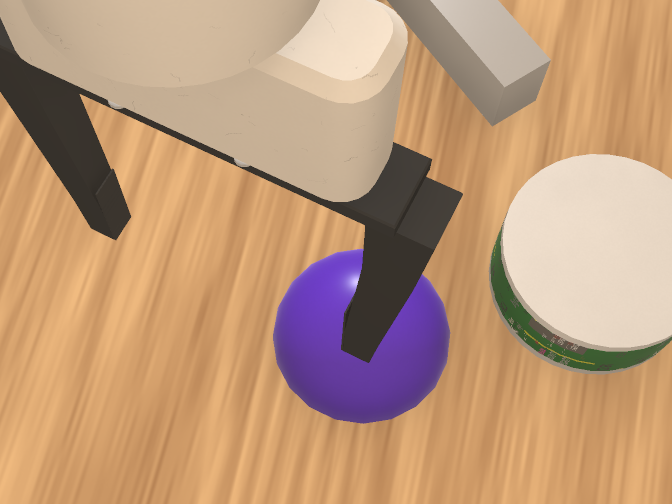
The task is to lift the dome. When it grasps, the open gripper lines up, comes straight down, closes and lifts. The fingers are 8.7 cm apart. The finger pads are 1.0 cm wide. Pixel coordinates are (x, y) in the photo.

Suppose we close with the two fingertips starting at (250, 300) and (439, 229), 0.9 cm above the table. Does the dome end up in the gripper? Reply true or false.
false
